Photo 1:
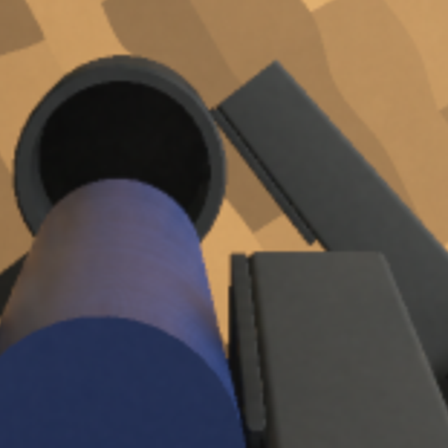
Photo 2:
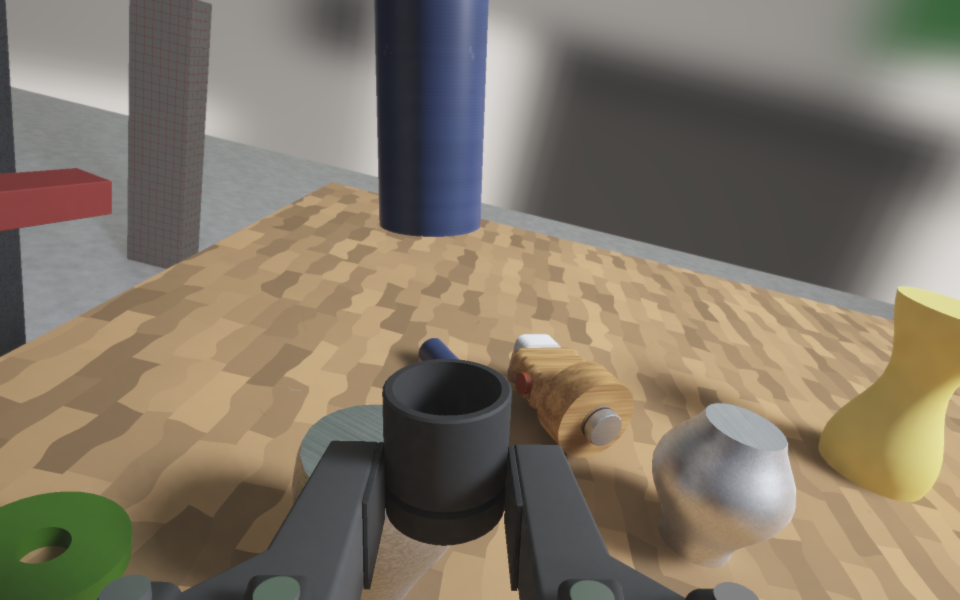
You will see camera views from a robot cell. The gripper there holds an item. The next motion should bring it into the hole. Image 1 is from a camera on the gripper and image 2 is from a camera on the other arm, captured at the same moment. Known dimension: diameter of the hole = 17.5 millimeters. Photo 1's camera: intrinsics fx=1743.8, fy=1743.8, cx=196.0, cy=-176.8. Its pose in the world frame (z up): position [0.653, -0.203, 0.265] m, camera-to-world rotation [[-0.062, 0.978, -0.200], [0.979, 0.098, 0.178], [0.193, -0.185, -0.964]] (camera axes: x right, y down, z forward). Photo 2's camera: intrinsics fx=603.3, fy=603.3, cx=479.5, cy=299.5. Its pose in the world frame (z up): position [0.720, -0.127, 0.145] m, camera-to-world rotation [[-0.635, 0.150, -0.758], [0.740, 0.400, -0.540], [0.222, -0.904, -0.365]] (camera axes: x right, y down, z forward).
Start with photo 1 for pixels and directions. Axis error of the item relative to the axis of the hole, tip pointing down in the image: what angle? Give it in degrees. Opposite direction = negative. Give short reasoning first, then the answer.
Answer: Tip at x=116, y=266
50 mm back along its center line: x=102, y=420
If it were straight, that would be at x=102, y=420
The difference has a component of 0.0 px down in the image
At about 19.87 px/mm, that's 0.0 / 19.87 = 0.0 mm
Its back end leans asin(0.0 / 50) = 0° that way
Final answer: 0
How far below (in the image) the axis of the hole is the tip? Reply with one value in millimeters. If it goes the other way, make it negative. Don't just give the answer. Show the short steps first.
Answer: Tip at x=116, y=266, hole at x=119, y=172
Gap along the axis ≈ 27.4 mm
Pushed straight in, it lands at x=120, y=221
Its miss has a component of 48.7 px down in the image
Scale that way ≈ 10.58 px/mm
Offset = 48.7 / 10.58 = 4.6 mm
Final answer: 4.6
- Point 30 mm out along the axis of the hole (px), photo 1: x=115, y=212
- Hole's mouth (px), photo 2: x=447, y=386
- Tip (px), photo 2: x=430, y=223
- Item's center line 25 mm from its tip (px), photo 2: x=431, y=25
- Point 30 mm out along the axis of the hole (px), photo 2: x=451, y=200
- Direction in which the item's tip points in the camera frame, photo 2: [-0.04, 0.93, 0.35]
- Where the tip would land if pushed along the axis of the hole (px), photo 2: x=429, y=397
